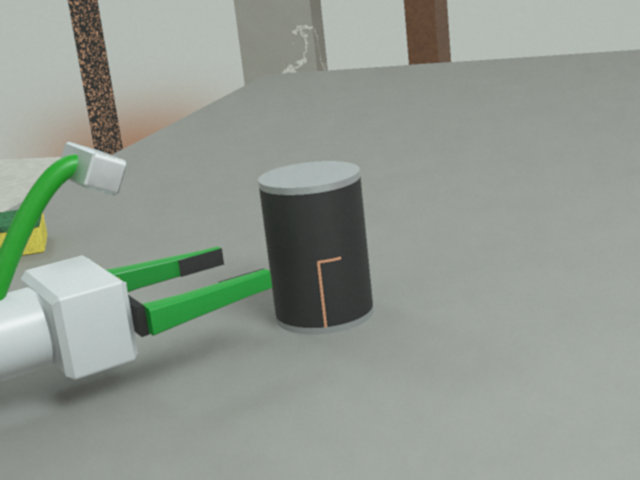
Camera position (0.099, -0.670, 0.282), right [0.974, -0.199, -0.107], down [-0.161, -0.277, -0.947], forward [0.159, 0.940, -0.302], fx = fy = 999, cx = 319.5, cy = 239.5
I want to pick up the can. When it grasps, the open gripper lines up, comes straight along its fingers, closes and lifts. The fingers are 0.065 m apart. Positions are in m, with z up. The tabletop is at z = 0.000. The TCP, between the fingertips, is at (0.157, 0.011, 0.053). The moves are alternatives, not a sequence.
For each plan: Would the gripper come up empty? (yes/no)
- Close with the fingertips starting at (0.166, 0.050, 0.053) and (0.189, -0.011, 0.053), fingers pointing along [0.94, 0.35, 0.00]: yes
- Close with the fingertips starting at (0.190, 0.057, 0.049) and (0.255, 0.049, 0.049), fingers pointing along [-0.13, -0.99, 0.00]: yes
